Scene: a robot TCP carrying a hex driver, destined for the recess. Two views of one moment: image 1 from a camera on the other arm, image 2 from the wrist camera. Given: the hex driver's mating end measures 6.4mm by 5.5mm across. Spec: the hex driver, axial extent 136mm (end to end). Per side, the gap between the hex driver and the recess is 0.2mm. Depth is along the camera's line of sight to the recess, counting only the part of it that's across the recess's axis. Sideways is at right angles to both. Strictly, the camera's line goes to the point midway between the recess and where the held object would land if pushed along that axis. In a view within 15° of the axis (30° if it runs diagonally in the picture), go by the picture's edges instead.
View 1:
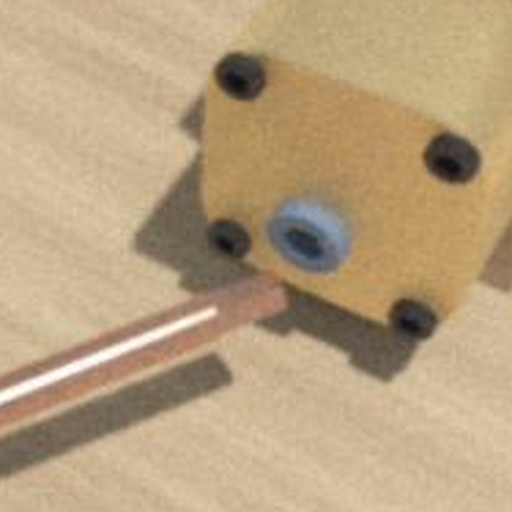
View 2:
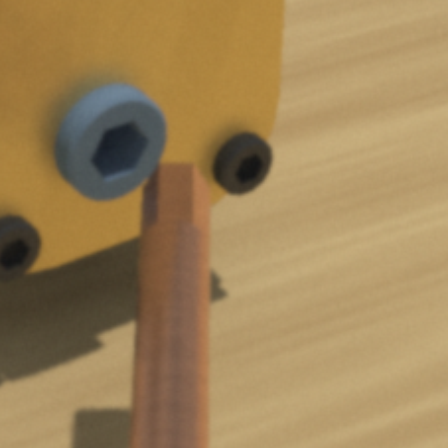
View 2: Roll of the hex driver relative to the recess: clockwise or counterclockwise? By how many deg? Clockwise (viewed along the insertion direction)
0.5° clockwise
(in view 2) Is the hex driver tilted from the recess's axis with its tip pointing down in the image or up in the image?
up
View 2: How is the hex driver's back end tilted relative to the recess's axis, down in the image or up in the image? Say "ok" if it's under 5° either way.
down
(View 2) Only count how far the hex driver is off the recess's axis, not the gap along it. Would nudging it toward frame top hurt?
Yes
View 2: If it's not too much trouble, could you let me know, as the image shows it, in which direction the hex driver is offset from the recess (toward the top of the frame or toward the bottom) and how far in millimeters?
Toward the top of the frame, 1.1 mm
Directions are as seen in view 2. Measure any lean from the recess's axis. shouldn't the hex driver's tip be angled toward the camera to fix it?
yes
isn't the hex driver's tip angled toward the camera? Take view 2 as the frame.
no
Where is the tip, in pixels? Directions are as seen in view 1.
[277, 289]
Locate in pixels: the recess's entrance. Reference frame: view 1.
[302, 245]
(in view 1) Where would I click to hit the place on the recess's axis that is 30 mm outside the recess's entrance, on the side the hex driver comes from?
[194, 406]
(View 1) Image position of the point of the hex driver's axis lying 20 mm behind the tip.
[141, 344]
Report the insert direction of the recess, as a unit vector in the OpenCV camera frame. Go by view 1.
[0.54, -0.67, 0.51]
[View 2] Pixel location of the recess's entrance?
[120, 151]
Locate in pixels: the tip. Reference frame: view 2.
[176, 185]
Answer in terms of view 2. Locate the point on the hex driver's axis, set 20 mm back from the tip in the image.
[172, 318]
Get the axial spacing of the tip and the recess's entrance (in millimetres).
9.0
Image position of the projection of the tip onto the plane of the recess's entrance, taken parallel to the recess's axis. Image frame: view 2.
[126, 141]
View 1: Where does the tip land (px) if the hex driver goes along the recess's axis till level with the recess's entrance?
[307, 243]
